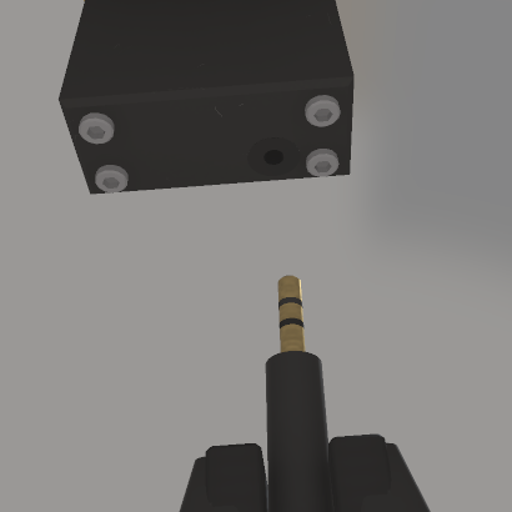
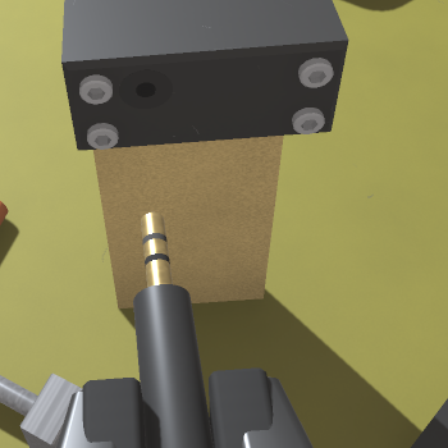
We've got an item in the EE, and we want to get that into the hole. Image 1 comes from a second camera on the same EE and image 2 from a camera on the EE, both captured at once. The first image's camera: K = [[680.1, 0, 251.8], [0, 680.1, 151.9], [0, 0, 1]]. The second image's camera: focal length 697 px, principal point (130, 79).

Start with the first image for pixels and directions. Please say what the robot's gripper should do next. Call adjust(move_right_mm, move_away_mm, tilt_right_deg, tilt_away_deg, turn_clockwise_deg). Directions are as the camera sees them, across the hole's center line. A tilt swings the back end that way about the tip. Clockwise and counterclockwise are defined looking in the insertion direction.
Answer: adjust(-0.6, 0.1, 2, -2, 0)
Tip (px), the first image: (289, 279)
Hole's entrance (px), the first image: (273, 157)
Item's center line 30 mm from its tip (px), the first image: (300, 486)
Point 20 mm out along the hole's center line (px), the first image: (281, 242)
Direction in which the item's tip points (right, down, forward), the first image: [-0.01, -0.71, 0.71]
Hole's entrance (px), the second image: (145, 89)
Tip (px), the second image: (151, 217)
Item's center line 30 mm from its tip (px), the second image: (176, 420)
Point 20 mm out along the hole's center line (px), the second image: (152, 177)
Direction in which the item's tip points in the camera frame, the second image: [-0.07, -0.66, 0.75]
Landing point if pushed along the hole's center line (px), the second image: (142, 90)
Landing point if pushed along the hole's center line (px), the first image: (277, 156)
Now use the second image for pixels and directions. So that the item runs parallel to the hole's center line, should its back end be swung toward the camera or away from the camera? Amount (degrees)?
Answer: Away, 1.9°
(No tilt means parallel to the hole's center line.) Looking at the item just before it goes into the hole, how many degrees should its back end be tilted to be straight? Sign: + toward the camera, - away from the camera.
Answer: -1.9°
